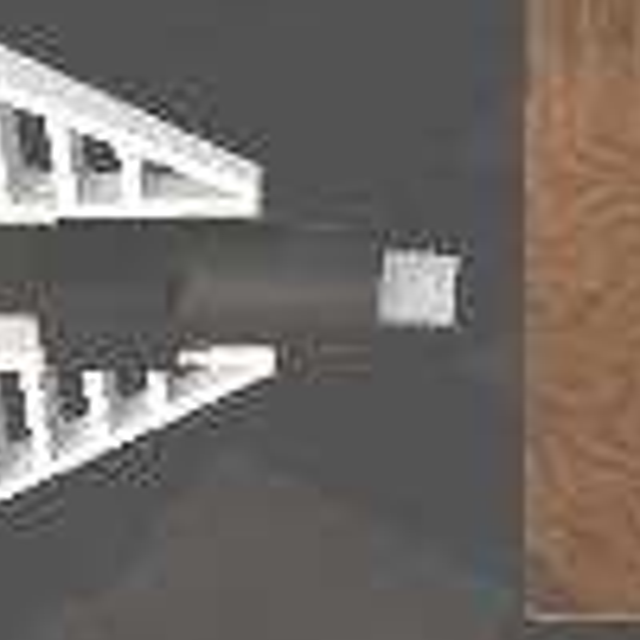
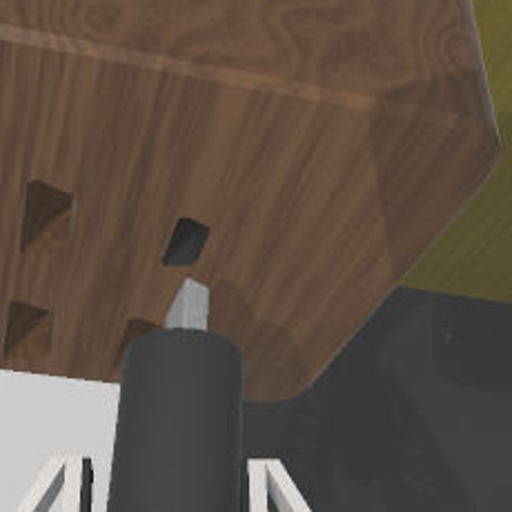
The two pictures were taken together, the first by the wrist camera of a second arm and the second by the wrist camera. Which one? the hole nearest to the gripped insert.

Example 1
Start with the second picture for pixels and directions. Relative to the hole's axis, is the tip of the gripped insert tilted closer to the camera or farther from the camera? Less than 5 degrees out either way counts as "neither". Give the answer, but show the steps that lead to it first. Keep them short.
If it were straight, the gripped insert would be seen about 57° from end-on
It's seen about 57° from end-on
Its tail end leans 57 - 57 = 0°
=> neither

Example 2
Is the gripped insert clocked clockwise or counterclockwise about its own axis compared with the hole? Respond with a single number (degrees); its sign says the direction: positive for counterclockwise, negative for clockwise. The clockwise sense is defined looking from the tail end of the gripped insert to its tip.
-2

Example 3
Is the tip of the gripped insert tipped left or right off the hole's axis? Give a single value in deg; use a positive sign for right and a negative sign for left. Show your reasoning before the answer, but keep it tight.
Tip at (188, 300)
20 mm back along its center line: (177, 441)
If it were straight, that would be at (185, 442)
The difference has a component of 7.9 px left
At about 8.45 px/mm, that's 7.9 / 8.45 = 0.9 mm
Its tail end leans asin(0.9 / 20) = 3° that way, so its tip points right
=> 3

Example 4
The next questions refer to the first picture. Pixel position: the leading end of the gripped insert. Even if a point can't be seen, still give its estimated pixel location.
(454, 294)

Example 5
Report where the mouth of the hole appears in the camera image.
(527, 292)

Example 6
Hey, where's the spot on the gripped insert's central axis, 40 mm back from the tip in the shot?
(121, 277)

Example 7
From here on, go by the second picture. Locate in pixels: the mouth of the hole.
(186, 244)

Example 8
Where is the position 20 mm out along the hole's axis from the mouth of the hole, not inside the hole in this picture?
(183, 376)

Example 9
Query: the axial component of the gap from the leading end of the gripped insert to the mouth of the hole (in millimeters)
8.8 mm

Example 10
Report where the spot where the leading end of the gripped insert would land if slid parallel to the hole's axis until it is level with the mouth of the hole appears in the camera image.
(189, 244)

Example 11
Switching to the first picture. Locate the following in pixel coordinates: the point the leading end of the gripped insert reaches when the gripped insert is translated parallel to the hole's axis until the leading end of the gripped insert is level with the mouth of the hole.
(527, 295)
